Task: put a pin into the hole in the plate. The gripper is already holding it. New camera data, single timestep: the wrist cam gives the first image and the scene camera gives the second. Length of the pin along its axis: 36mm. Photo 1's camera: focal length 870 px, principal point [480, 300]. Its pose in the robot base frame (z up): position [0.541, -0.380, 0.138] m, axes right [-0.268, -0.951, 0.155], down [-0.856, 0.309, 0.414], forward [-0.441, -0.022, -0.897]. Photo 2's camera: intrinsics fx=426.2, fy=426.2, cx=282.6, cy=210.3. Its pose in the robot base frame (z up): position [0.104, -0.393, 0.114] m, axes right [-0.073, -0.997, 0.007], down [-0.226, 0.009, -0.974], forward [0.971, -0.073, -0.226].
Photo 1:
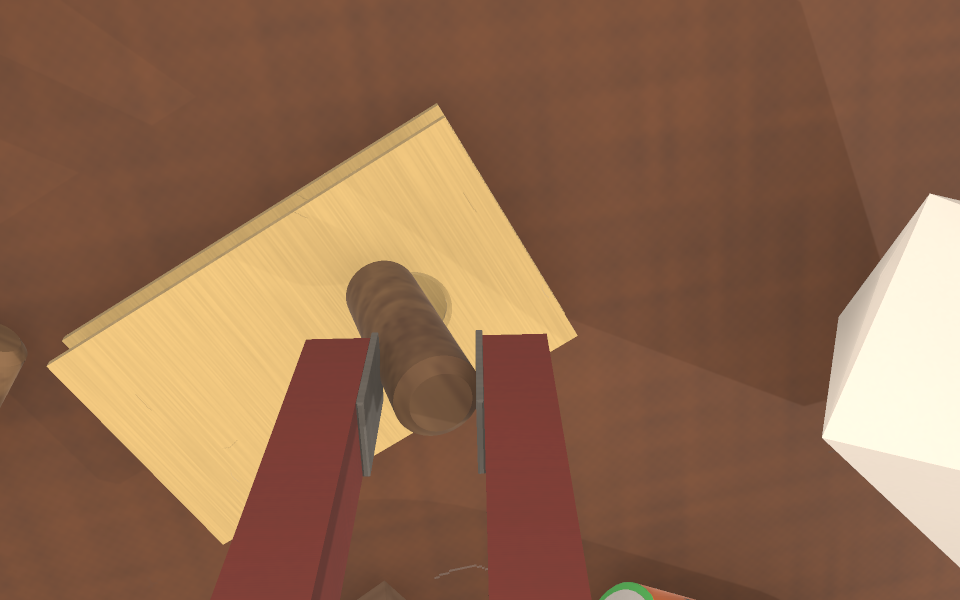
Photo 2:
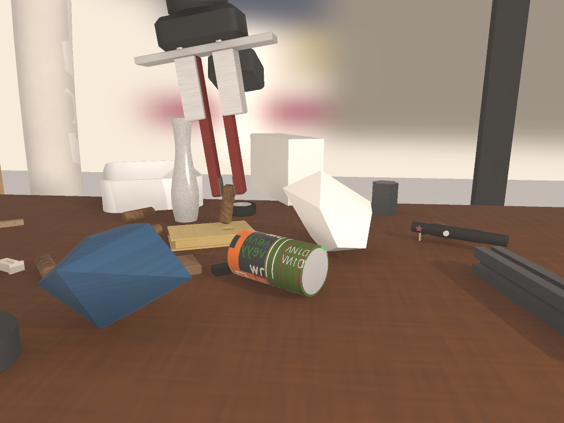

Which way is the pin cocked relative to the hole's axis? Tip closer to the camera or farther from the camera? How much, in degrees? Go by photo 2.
farther, 2°
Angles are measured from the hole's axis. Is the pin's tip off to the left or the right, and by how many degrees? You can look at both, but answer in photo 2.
The left, 9°
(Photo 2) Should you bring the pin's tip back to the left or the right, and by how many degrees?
The right, 9°
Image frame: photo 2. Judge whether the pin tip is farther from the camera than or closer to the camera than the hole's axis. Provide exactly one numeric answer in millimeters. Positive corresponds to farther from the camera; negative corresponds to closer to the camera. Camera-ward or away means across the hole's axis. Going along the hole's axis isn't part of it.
6.9
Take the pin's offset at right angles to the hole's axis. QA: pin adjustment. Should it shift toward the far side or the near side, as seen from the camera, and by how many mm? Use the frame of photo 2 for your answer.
Near side, 6.9 mm
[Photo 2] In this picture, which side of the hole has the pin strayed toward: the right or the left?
It has strayed toward the left.
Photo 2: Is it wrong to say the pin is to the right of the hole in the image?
Yes
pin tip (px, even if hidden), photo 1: [379, 290]
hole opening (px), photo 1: [410, 310]
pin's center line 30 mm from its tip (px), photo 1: [429, 381]
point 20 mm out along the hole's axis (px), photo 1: [422, 370]
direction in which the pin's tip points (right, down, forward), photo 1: [-0.31, -0.39, 0.87]
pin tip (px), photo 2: [225, 222]
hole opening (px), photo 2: [228, 228]
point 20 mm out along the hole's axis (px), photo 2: [227, 206]
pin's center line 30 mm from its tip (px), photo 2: [229, 191]
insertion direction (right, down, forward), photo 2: [-0.01, 0.97, 0.23]
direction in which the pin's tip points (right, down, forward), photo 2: [-0.16, 0.96, 0.24]
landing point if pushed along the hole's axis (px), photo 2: [225, 226]
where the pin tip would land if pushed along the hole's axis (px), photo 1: [378, 281]
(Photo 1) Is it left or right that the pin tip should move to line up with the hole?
right
